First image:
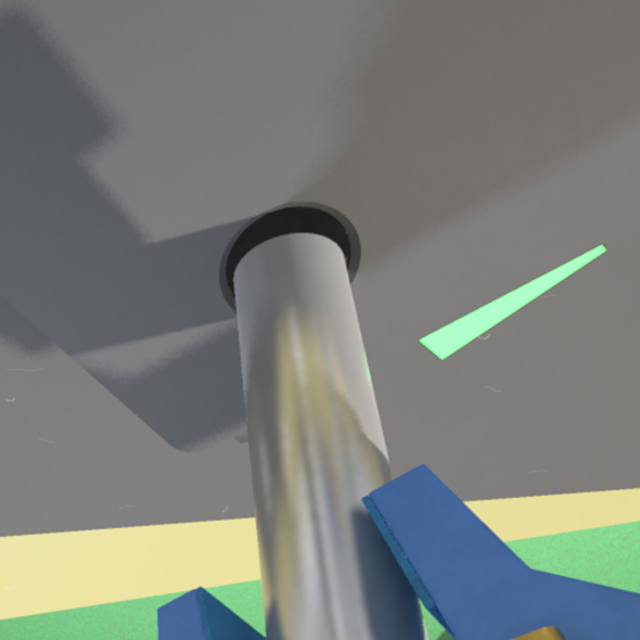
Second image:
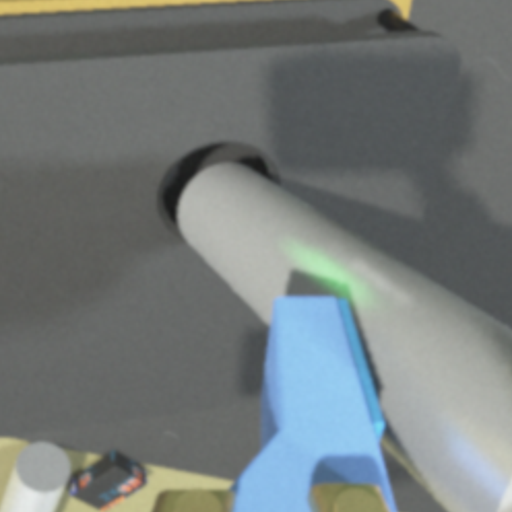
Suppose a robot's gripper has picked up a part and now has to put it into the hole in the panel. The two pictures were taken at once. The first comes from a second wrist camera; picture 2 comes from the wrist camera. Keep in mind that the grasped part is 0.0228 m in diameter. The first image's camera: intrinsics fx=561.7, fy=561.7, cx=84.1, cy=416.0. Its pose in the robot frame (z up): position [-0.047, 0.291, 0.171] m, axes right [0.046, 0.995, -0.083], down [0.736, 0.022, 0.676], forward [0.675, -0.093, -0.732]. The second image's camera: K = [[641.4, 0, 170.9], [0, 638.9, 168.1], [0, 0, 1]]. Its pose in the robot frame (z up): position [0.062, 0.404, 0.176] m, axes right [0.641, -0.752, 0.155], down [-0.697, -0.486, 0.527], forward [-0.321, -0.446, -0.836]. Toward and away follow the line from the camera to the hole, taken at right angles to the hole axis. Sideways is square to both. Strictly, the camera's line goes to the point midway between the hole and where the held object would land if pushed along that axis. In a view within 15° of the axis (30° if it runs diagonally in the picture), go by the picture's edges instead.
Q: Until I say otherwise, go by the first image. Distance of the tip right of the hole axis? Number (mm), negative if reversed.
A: 0

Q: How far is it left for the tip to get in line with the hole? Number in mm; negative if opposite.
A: 0

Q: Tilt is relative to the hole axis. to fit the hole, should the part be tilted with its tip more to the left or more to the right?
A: left

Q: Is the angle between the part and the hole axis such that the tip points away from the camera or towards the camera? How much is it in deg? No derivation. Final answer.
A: towards, 16 degrees

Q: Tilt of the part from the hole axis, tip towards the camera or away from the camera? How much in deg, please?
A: towards, 16 degrees

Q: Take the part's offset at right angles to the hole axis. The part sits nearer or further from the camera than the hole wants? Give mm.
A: Nearer, 1 mm.
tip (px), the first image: (287, 273)
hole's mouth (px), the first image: (288, 268)
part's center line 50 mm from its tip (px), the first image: (320, 486)
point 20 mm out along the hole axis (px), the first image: (306, 317)
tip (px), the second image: (223, 208)
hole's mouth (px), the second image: (219, 195)
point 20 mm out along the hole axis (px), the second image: (239, 248)
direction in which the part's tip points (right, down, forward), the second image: [-0.35, -0.28, 0.90]
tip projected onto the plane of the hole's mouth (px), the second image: (219, 200)
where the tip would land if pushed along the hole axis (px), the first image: (284, 265)
